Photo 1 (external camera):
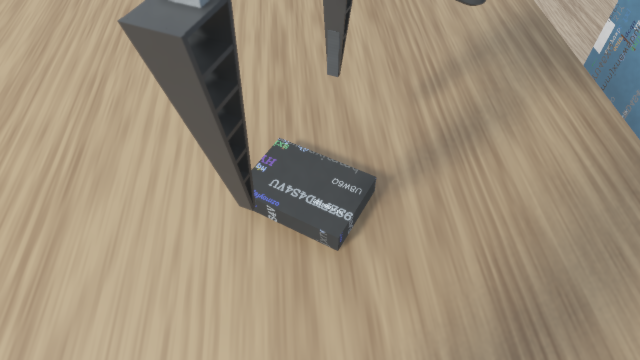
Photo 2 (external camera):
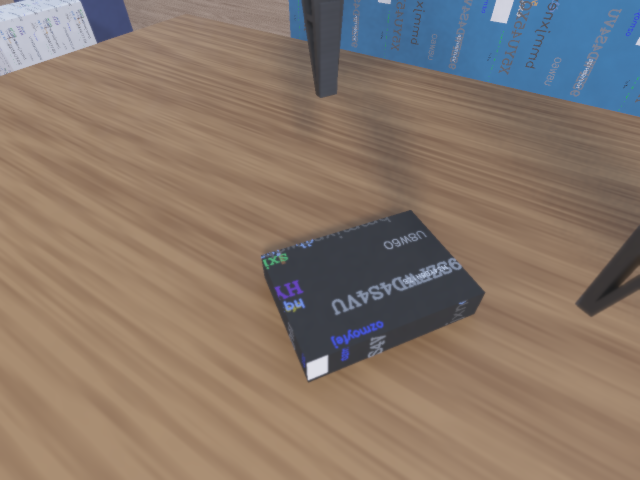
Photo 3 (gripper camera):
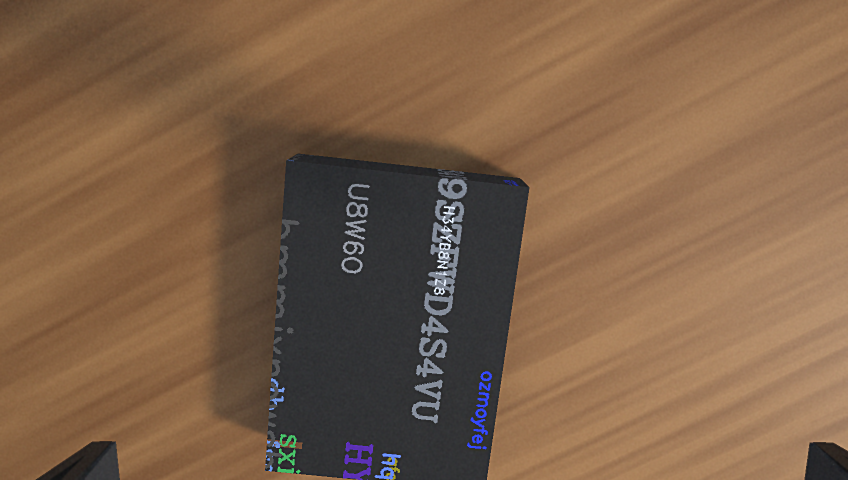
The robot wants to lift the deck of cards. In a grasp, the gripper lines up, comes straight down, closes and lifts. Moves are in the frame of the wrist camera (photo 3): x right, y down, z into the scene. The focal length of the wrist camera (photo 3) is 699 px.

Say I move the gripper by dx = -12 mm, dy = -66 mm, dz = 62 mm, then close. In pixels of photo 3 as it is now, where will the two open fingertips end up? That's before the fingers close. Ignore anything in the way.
[180, 116] and [622, 118]

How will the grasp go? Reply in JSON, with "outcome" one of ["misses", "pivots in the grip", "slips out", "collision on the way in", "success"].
{"outcome": "misses"}

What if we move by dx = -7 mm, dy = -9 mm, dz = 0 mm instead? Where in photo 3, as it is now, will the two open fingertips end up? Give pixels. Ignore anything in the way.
[74, 408] and [762, 409]

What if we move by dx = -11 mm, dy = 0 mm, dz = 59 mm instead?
[177, 386] and [627, 387]

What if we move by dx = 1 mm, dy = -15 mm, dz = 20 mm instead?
[168, 348] and [750, 349]

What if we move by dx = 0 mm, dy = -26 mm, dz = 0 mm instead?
[118, 297] and [806, 298]
